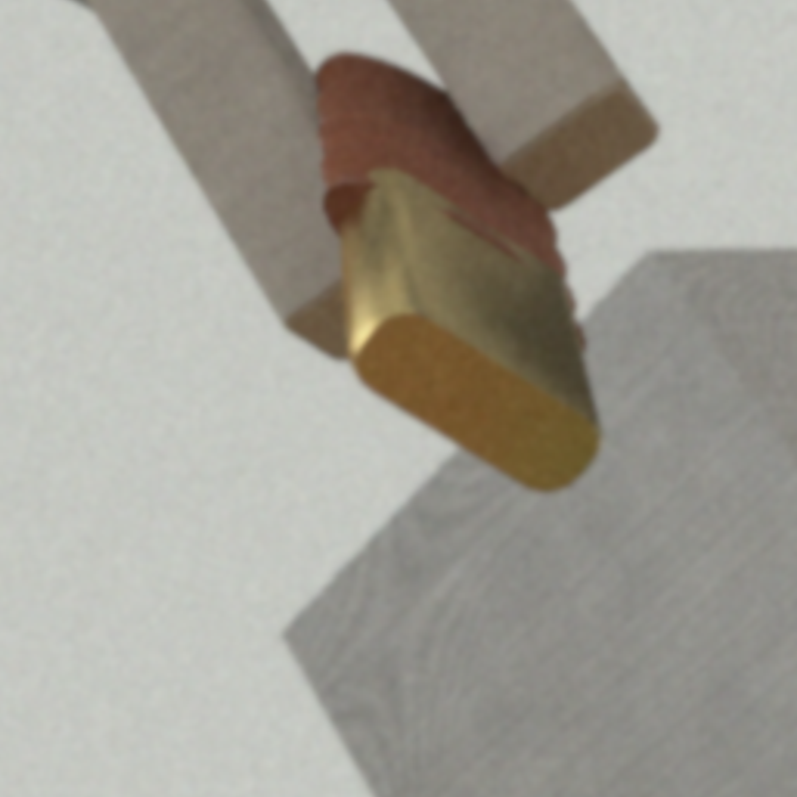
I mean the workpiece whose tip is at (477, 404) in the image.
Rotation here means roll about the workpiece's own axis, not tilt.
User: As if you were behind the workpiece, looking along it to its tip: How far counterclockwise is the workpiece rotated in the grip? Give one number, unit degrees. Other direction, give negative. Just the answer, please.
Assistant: -18
